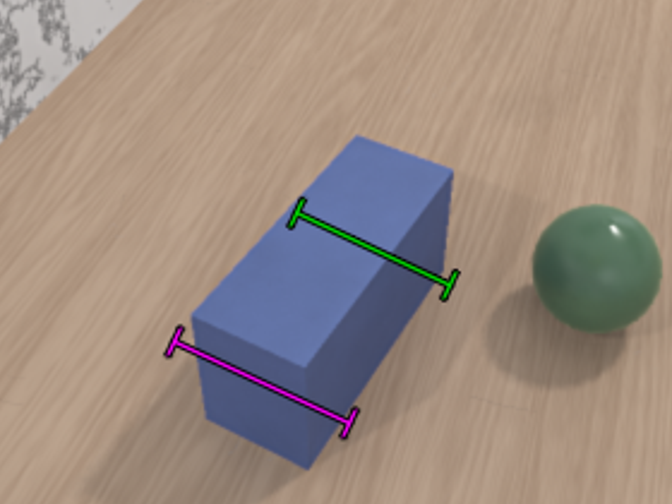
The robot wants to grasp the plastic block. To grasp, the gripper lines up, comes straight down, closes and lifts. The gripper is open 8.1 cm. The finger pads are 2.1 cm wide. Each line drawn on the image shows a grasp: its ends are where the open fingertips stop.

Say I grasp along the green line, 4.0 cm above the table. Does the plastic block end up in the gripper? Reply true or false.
true
